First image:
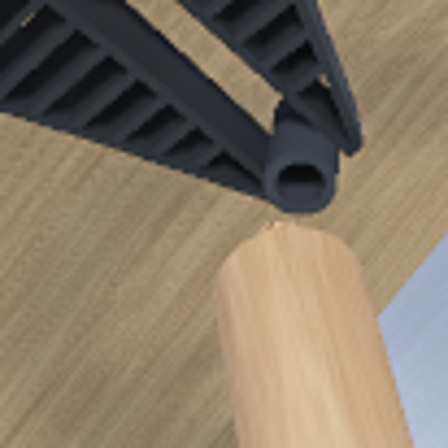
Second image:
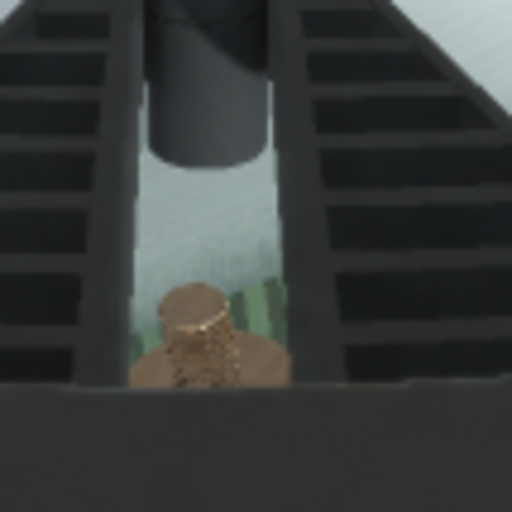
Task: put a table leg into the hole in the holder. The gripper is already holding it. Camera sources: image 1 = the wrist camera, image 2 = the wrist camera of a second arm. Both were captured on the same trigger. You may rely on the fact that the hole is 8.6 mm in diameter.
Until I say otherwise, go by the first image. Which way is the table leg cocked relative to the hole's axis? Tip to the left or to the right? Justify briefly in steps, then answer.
Tip at [277, 241]
30 mm back along its center line: [303, 352]
If it were straight, that would be at [265, 352]
The difference has a component of 37.8 px to the right
At about 7.13 px/mm, that's 37.8 / 7.13 = 5.3 mm
Its back end leans asin(5.3 / 30) = 10° that way, so its tip points to the left
Final answer: Left
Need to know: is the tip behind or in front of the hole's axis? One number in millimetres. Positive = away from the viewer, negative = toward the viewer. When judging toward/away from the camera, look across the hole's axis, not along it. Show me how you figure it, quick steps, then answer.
The first image: tip at [277, 241], hole at [300, 184]
The second image: tip at [191, 303], hole at [206, 140]
Let g be the gap along the axis, d the offset away from the first image's camera, and s the offset to the right in the first image
s ≈ -2.7 mm
In the first image it looks 9.4 mm out along the axis: 0.48 g + 0.88 d + 0.01 s = 9.4
In the second image it looks 18.3 mm out along the axis: 0.88 g - 0.33 d - 0.34 s = 18.3
Solving: g = 19.7 mm, d = -0.1 mm
Final answer: -0.1
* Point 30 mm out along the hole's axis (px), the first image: [291, 277]
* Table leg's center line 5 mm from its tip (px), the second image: [198, 335]
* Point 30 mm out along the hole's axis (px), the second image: [209, 365]
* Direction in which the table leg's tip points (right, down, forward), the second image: [-0.13, -0.89, -0.44]
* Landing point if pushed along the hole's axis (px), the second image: [189, 149]
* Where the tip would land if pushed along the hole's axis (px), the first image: [284, 182]
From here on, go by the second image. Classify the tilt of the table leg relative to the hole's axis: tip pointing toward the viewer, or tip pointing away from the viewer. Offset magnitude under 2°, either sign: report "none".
Toward
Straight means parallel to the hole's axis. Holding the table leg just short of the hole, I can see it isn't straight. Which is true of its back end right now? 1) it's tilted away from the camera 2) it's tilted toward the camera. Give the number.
1
